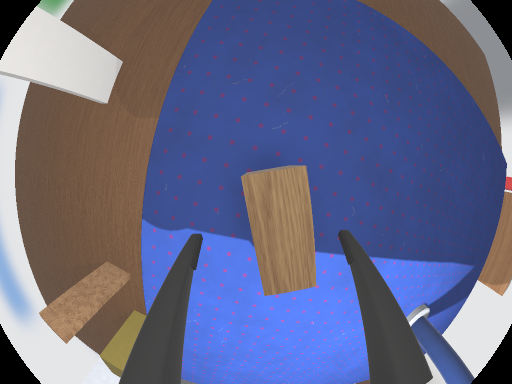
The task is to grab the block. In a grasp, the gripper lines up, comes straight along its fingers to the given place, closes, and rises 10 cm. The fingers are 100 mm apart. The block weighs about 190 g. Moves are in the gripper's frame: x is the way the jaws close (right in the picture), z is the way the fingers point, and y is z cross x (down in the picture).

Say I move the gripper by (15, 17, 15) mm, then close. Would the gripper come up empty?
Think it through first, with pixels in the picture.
Open fingertips: (227, 234) and (342, 230)
Their height above the table: 51 mm
Way in: clear.
The fingers overlap it by 22 mm from their tips.
Width at the pads: 47 mm
Once gripped, the pads press on it about 10° from head-on.
Weight: about 190 g
Center of mass: (279, 225)
The pads can hold that.
Answer: No.
